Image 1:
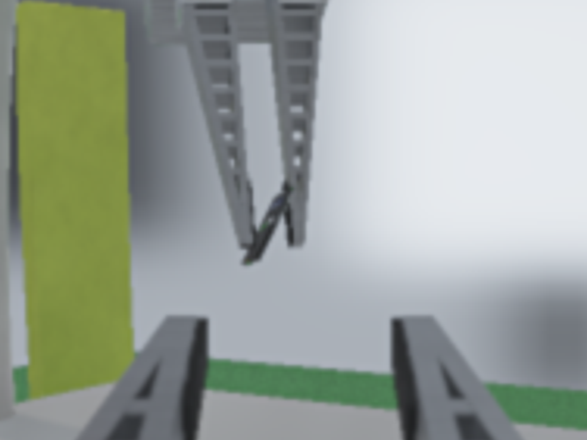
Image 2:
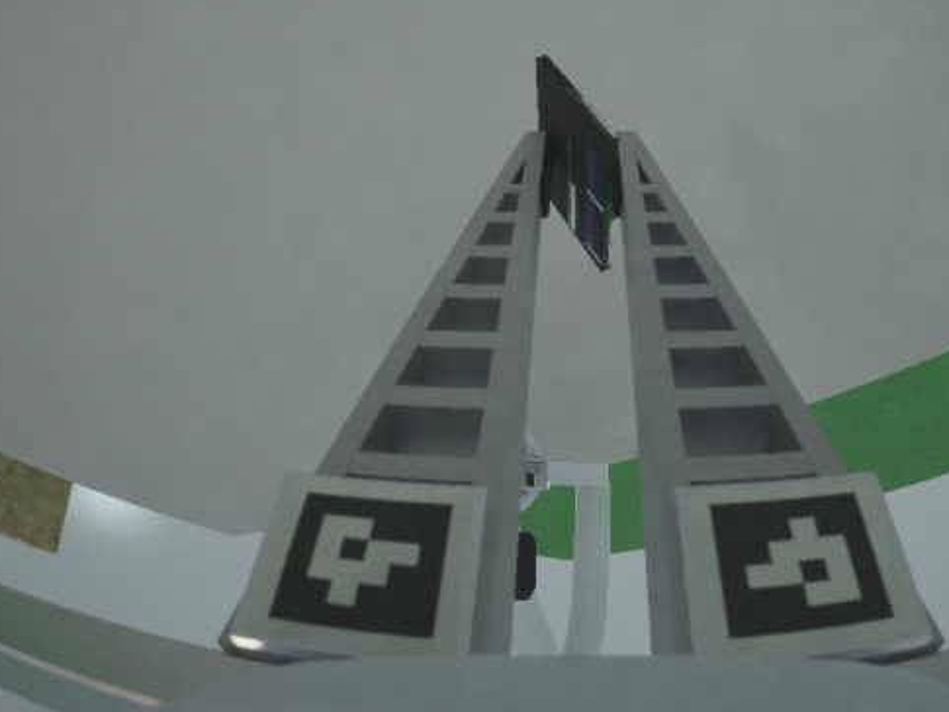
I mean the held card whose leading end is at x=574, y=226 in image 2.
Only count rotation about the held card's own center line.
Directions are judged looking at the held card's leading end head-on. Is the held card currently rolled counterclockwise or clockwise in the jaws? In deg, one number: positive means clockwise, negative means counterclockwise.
29
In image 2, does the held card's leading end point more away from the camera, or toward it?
Away
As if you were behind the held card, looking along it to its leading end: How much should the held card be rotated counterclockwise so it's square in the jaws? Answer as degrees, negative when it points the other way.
-29
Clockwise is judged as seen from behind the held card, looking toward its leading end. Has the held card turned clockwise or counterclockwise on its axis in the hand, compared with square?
Counterclockwise
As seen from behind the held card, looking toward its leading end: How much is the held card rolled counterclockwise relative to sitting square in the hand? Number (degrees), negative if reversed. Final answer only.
29
